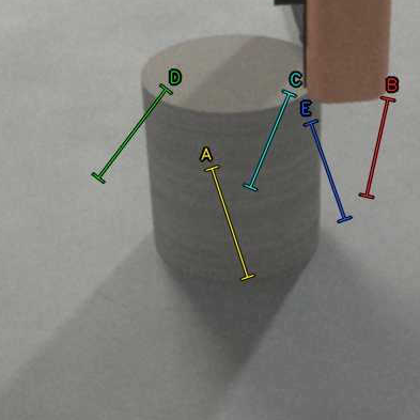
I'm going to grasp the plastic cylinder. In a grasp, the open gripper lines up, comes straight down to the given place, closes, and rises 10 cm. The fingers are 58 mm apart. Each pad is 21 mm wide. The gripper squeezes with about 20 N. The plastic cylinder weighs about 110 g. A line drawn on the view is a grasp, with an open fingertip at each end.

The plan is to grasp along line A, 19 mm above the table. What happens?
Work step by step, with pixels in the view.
Open fingertips: (211, 168) and (247, 277)
Way in: a finger hits the plastic cylinder at (240, 55).
Answer: A finger hits the plastic cylinder on the way in.
